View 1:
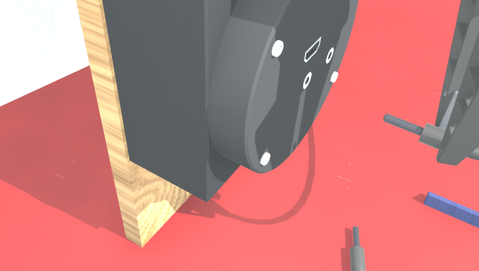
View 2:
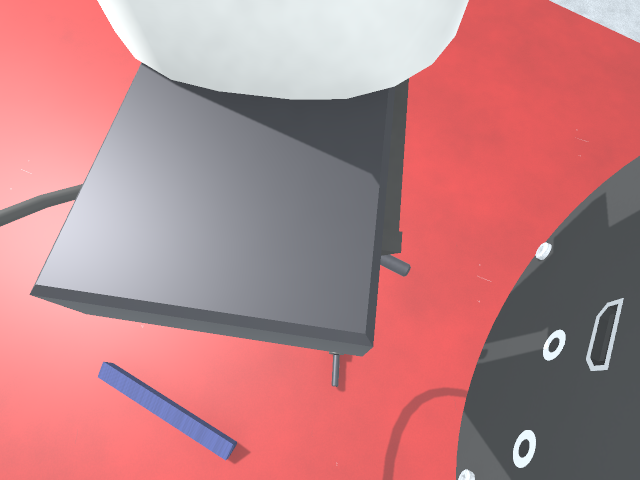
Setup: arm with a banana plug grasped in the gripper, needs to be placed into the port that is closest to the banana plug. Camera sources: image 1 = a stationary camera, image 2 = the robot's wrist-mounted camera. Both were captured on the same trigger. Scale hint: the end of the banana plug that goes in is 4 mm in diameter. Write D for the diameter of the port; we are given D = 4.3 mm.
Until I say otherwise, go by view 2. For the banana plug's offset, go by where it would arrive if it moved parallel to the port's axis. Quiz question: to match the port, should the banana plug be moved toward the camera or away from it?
Toward it
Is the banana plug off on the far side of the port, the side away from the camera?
Yes
